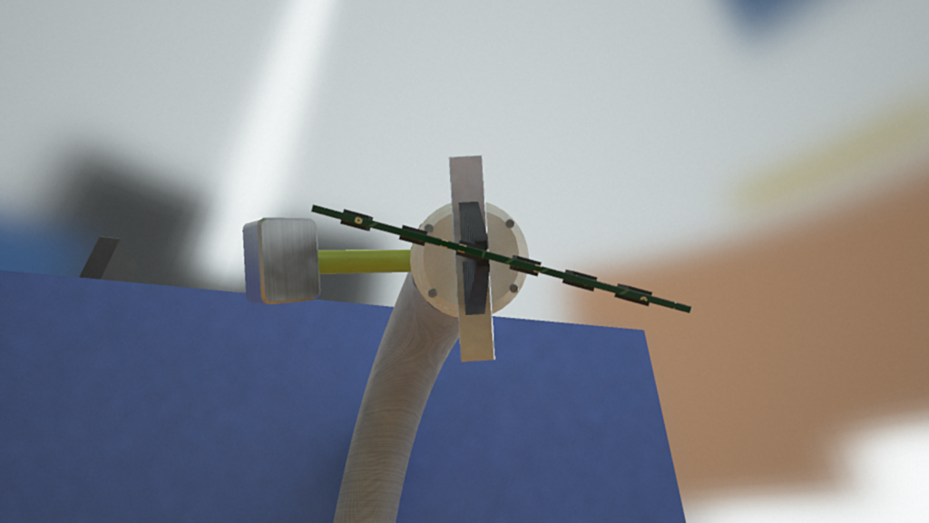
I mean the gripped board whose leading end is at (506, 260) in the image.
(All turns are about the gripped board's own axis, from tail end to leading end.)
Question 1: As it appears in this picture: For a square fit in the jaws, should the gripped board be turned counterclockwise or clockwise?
Counterclockwise
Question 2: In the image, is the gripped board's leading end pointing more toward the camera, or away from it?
Toward
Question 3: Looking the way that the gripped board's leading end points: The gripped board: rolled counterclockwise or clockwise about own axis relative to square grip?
Counterclockwise
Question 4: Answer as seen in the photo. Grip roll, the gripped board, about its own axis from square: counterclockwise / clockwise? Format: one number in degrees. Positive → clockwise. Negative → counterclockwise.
18
